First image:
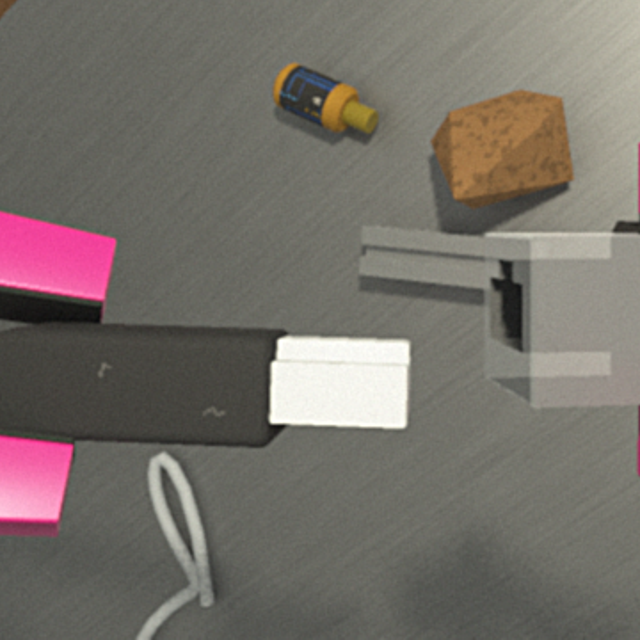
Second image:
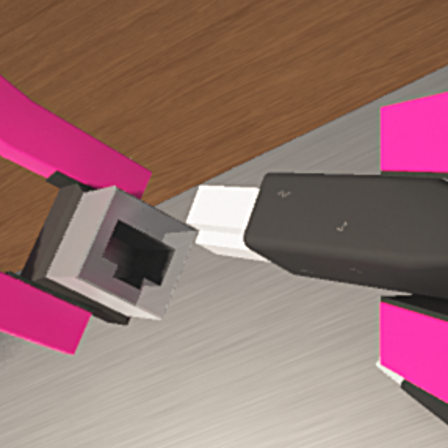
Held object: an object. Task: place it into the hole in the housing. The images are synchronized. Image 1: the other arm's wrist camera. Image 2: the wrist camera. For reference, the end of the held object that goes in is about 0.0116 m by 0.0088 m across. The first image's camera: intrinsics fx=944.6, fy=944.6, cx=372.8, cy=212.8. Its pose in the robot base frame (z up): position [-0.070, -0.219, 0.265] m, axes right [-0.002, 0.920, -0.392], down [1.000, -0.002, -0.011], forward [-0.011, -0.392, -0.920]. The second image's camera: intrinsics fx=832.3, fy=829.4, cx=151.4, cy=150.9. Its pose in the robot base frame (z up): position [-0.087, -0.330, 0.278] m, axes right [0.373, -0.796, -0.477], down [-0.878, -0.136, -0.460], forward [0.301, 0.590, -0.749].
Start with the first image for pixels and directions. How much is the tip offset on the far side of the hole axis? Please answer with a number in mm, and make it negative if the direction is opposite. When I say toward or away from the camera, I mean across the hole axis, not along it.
7.9

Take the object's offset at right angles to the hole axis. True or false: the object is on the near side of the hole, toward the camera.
False

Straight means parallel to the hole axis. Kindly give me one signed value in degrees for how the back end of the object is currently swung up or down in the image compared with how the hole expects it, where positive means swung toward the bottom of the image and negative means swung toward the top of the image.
-3°

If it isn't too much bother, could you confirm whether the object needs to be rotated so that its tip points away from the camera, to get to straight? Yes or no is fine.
Yes

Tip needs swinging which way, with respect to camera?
Away from the camera.

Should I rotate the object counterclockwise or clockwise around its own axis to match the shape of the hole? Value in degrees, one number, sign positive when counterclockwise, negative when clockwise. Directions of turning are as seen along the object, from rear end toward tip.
-3

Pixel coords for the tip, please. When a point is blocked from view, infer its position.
(408, 390)

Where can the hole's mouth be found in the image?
(505, 312)

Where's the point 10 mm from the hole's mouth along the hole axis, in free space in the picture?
(415, 314)

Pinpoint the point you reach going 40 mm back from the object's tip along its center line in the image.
(69, 378)

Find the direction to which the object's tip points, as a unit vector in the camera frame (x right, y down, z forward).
[1.00, 0.02, -0.08]

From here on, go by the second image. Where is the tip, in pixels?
(216, 217)

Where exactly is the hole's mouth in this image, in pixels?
(139, 252)

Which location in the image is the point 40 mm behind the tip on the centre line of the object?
(419, 237)

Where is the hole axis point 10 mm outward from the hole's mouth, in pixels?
(164, 251)

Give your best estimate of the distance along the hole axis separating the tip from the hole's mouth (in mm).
9.4 mm

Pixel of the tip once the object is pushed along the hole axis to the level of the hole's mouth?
(190, 220)

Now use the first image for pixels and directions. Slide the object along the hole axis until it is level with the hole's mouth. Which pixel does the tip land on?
(488, 388)

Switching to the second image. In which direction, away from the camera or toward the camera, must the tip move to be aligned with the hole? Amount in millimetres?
Toward, 10.4 mm

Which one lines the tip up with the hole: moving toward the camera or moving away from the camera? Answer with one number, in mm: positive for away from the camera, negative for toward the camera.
-10.4
